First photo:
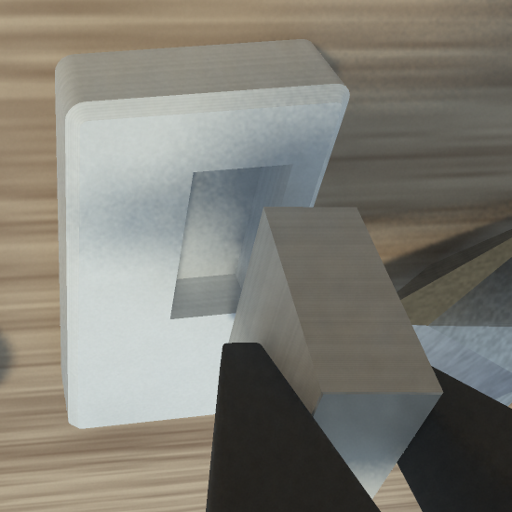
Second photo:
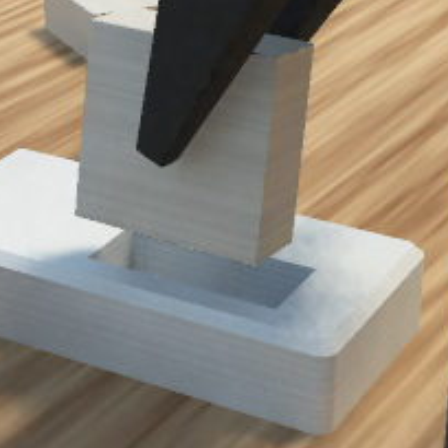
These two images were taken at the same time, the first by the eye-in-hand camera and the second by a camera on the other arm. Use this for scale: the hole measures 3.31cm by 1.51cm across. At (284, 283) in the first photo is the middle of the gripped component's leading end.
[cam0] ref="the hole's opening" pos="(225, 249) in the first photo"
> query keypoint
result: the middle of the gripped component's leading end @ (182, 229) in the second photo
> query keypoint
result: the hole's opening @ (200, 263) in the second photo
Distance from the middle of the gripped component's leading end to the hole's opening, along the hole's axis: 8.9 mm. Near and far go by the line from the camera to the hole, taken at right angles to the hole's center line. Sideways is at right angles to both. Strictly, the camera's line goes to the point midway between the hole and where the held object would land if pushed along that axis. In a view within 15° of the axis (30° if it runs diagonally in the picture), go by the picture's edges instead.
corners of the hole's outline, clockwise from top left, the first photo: (193, 172), (293, 164), (250, 311), (170, 319)
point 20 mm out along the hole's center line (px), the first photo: (264, 344)
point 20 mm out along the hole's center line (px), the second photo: (203, 148)
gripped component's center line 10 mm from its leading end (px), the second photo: (188, 168)
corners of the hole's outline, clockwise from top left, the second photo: (87, 257), (134, 222), (316, 269), (275, 309)
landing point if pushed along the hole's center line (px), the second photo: (181, 281)
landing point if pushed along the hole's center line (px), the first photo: (266, 245)
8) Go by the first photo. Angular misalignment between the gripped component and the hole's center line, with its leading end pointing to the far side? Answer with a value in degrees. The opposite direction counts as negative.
4
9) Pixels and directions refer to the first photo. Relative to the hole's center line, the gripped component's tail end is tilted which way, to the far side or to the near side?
near side
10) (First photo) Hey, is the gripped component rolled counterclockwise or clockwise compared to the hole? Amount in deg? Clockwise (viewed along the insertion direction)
0°
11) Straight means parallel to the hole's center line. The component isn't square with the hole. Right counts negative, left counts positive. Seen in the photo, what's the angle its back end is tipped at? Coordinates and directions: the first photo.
6°
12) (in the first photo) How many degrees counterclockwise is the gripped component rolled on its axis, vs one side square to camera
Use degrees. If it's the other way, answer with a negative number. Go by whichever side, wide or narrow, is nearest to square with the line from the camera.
-24
